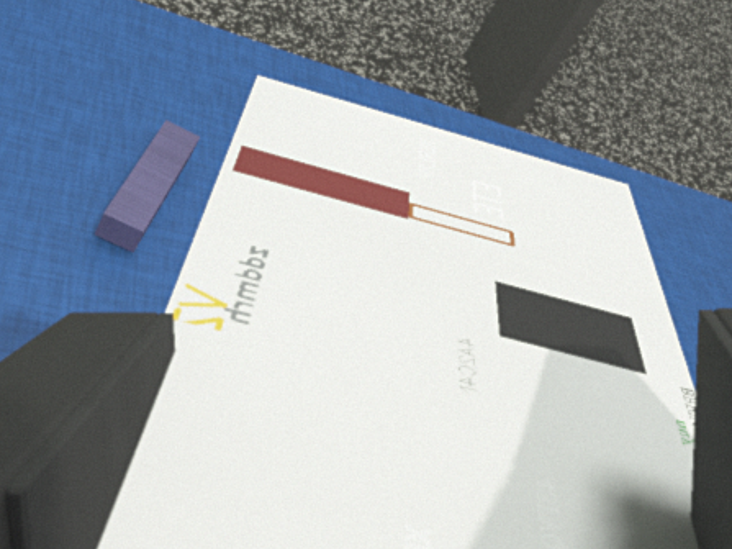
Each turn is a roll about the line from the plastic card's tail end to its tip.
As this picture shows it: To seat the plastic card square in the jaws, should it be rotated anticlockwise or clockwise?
anticlockwise
